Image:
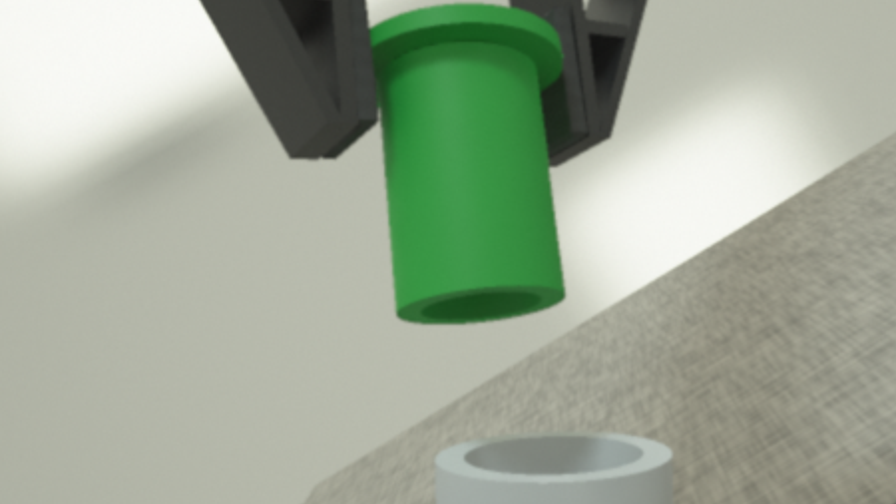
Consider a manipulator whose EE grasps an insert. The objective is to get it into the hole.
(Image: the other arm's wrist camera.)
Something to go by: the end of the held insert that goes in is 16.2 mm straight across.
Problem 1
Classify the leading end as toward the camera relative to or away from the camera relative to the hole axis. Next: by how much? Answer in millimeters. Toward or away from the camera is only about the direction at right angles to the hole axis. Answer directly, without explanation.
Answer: away, 1.1 mm

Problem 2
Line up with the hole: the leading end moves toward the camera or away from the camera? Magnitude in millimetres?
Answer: toward, 1.1 mm

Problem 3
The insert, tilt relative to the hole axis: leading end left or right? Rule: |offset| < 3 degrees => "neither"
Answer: right

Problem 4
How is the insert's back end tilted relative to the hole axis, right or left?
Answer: left

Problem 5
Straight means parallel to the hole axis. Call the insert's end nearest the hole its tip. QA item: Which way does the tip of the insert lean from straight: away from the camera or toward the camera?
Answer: The tip leans 14.9° toward the camera.

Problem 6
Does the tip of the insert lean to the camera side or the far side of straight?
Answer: It leans to the camera side, by 14.9°.

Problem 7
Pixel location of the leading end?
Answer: (481, 306)

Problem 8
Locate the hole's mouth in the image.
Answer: (553, 453)

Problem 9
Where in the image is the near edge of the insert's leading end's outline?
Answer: (476, 288)

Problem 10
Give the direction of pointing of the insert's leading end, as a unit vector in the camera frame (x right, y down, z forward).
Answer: [0.13, 0.95, -0.28]

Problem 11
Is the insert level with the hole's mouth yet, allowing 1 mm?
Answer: no

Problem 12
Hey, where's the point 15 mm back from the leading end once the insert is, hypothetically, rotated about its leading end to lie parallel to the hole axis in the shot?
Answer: (478, 149)

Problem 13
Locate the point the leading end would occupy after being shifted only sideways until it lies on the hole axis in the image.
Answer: (550, 305)

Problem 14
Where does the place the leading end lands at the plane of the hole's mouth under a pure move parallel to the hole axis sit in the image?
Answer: (485, 453)
